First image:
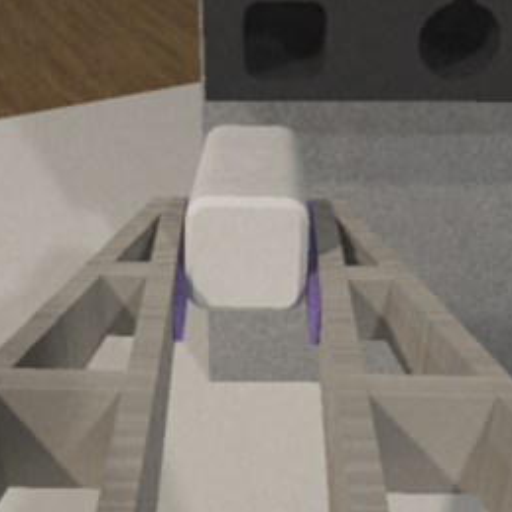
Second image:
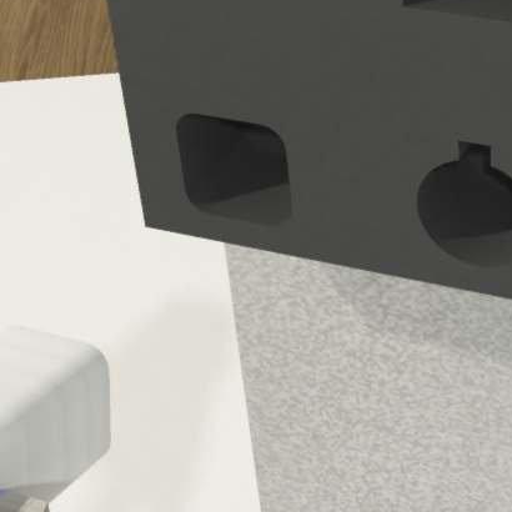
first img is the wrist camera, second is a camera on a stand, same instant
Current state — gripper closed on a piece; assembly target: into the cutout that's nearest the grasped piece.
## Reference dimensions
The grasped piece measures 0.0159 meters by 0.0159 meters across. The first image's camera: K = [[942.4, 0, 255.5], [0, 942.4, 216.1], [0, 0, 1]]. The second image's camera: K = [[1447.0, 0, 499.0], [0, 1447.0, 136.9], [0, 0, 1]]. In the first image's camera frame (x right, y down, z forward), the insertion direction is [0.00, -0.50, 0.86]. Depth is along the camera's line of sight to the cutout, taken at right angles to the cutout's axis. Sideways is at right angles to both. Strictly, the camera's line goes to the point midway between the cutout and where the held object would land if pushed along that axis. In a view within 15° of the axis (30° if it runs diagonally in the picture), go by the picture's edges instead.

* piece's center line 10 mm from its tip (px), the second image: [7, 427]
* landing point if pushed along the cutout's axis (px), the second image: [201, 224]
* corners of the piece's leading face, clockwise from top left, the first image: [212, 129], [292, 131], [290, 208], [212, 206]
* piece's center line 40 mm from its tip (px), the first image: [246, 247]
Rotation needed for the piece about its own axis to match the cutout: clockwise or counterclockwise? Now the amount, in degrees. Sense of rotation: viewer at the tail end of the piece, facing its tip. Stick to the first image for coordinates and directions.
counterclockwise, 1 degree
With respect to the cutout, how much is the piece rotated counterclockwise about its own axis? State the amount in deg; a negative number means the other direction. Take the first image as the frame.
-1
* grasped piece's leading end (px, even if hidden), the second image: [58, 387]
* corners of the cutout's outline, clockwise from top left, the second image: [173, 109], [283, 128], [294, 230], [188, 210]
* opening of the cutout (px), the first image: [284, 41]
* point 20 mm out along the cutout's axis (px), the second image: [160, 253]
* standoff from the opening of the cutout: 36.2 mm
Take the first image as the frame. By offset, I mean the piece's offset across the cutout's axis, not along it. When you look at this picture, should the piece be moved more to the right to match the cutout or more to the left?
right
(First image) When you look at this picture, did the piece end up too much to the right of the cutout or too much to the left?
left
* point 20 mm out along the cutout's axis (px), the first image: [287, 78]
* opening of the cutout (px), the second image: [234, 170]
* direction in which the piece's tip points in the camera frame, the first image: [0.01, -0.31, 0.95]
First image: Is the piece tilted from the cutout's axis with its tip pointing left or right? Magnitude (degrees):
0 degrees
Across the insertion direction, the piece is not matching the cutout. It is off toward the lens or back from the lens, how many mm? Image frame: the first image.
Back from the lens, 10.1 mm.
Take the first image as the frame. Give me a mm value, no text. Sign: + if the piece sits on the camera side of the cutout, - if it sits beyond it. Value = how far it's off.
-10.1
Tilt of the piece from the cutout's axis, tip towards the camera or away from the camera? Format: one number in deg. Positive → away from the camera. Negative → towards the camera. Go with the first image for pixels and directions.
+12
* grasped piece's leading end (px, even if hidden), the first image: [251, 169]
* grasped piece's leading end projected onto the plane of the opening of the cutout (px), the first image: [252, 88]
